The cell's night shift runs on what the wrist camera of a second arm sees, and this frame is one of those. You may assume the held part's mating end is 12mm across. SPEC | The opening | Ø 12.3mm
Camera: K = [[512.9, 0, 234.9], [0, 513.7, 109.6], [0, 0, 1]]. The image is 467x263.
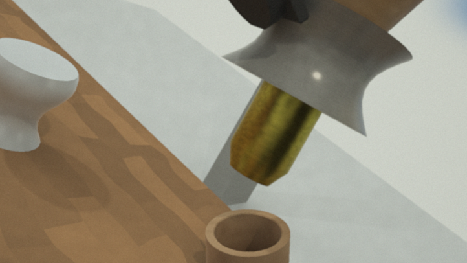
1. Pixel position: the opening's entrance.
(247,231)

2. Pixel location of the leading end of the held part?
(249,174)

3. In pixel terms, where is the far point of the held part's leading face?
(246,168)

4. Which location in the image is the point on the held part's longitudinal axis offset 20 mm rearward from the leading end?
(303,78)

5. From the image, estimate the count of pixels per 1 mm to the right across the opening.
5.5

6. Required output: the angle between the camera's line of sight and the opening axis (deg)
57

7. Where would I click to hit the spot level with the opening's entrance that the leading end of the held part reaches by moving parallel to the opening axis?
(248,219)

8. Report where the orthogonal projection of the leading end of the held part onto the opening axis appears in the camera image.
(248,184)

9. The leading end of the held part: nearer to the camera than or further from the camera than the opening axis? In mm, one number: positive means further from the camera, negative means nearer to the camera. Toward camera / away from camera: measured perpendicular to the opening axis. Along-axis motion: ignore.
4

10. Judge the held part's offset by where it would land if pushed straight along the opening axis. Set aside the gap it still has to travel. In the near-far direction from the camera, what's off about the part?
It's too far from the camera.

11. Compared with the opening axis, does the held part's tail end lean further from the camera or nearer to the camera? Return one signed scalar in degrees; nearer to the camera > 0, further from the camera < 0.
-16

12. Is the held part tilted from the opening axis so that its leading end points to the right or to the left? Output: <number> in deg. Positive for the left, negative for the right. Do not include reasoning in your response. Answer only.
28

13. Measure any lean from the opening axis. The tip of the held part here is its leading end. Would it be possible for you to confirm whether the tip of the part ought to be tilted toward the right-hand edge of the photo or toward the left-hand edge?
It ought to be tilted toward the right-hand edge.
